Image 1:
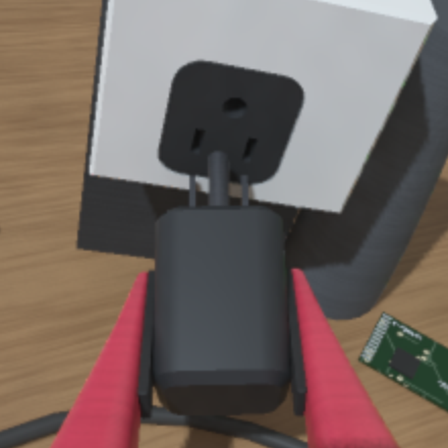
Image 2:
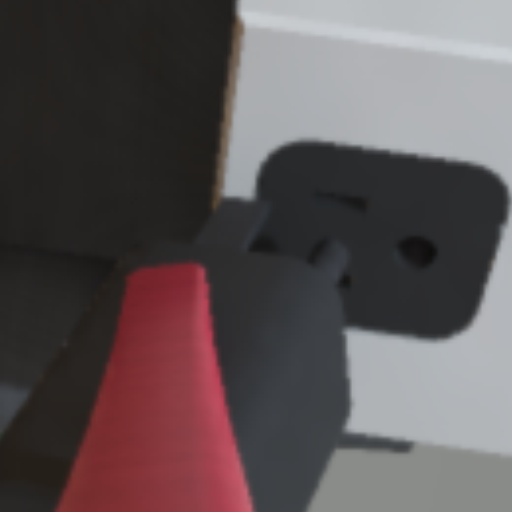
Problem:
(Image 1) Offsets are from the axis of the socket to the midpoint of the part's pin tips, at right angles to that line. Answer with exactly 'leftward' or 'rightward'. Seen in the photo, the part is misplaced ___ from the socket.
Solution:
leftward

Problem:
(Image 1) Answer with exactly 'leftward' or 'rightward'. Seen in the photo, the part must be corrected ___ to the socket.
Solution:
rightward

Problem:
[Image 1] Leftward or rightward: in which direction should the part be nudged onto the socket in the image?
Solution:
Rightward

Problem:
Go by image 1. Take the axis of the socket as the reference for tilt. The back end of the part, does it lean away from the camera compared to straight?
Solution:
Yes

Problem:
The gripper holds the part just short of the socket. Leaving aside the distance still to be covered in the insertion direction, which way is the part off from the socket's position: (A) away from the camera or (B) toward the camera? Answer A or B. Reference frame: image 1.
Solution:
A

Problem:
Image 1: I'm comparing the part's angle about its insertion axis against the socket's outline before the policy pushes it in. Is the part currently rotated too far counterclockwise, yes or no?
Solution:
Yes.

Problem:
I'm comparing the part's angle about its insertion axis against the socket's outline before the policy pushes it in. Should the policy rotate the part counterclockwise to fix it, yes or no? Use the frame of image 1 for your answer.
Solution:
No.

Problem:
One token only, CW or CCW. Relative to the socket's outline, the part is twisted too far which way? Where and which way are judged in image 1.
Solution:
CCW
